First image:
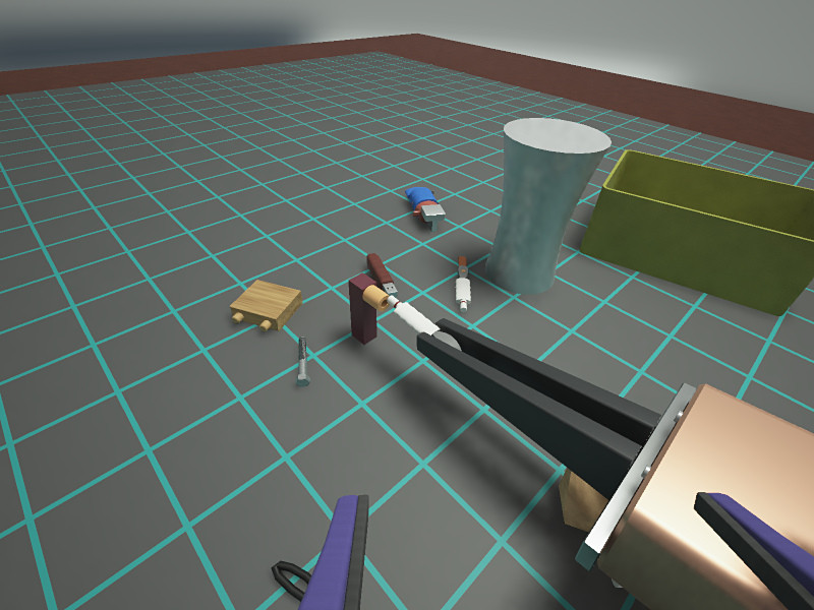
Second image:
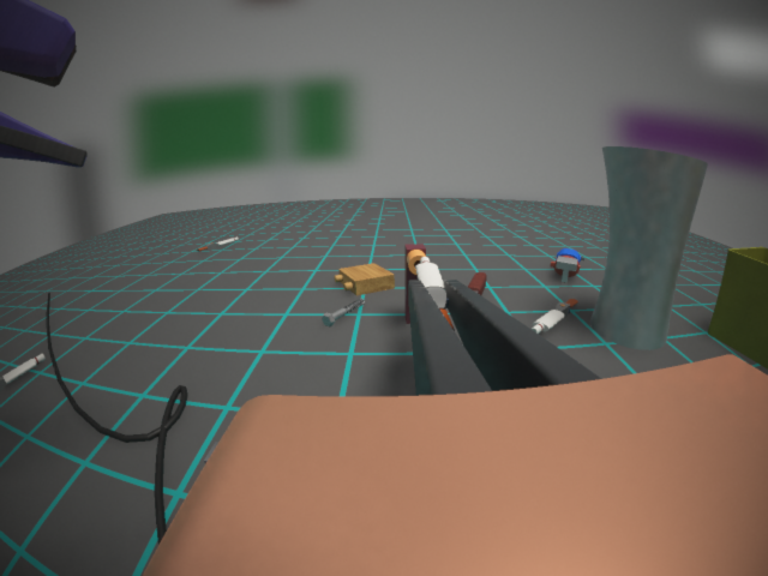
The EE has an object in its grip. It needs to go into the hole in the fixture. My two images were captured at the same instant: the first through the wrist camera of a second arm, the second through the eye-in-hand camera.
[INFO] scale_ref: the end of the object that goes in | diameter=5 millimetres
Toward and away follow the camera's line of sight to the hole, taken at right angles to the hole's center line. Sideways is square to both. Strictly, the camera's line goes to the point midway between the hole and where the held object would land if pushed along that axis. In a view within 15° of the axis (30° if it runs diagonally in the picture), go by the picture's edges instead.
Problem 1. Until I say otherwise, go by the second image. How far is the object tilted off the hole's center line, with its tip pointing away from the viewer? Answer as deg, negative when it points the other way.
-5
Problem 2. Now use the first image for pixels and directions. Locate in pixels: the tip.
[389, 298]
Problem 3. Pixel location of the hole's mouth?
[384, 303]
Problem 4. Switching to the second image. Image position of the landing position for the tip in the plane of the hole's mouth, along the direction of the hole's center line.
[424, 260]
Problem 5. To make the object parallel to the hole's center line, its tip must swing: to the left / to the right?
Left
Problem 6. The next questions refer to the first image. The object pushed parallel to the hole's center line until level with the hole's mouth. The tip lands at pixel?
[388, 297]
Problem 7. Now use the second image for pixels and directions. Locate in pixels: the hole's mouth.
[418, 265]
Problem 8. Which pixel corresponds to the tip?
[424, 260]
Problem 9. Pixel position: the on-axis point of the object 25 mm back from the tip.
[430, 279]
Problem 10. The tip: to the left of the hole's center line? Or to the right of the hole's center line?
Right
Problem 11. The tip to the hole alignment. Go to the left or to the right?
Left
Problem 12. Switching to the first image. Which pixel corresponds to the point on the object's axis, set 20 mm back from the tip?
[412, 317]
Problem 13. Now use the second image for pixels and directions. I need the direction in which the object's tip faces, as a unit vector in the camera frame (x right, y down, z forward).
[0.00, -0.44, 0.90]
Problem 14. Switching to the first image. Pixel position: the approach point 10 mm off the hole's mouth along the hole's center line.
[396, 311]
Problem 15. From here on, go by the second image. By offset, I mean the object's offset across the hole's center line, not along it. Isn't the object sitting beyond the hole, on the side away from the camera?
No
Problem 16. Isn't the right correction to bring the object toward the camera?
No
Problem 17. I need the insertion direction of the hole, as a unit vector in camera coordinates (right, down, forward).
[-0.01, -0.34, 0.94]
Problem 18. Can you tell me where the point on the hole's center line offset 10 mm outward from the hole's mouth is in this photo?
[420, 270]
